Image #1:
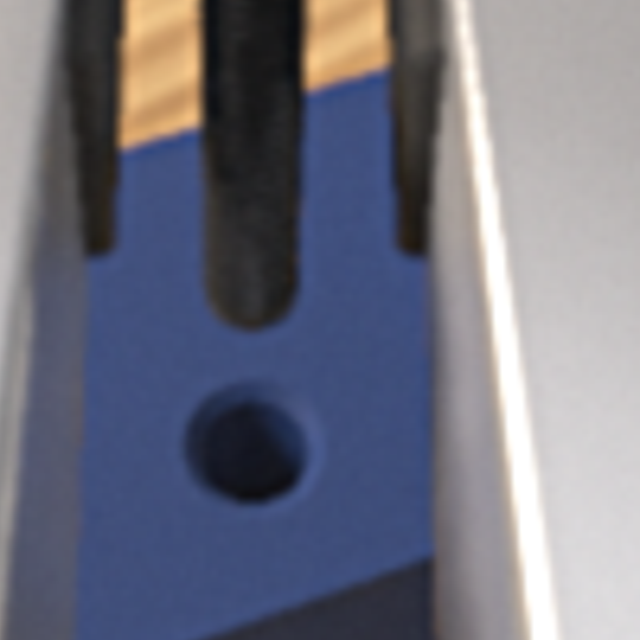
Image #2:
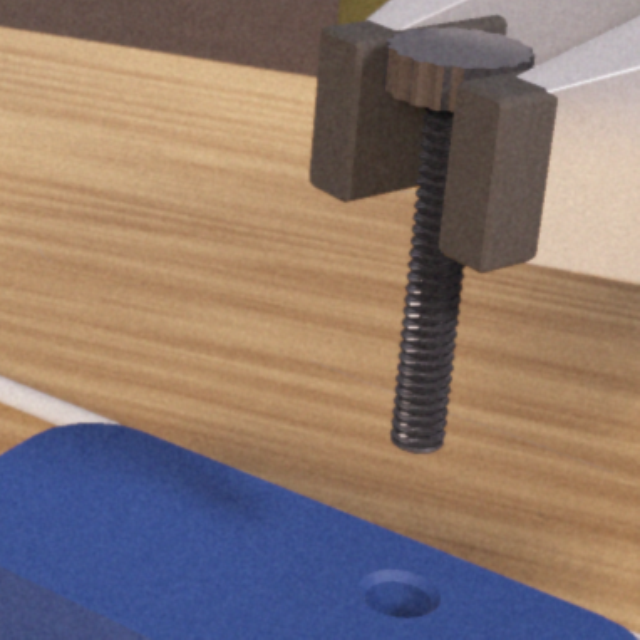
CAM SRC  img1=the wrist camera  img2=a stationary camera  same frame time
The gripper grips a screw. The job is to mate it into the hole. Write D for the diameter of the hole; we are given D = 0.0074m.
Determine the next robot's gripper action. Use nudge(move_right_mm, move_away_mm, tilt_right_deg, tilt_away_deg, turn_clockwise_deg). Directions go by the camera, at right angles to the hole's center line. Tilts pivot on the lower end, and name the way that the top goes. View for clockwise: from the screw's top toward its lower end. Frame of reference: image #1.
nudge(0.2, 0.0, 0, 0, 0)
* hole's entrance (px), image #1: (254, 445)
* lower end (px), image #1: (251, 291)
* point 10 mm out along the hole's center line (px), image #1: (253, 369)
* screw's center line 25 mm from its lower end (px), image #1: (252, 48)
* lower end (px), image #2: (416, 441)
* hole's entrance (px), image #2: (399, 593)
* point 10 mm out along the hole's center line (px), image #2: (407, 516)
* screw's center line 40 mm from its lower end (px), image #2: (456, 87)
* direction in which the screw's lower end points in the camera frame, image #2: [-0.03, 0.92, 0.38]
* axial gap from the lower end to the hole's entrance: 19 mm
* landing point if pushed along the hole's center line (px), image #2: (400, 593)
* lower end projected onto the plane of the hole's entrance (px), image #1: (251, 446)
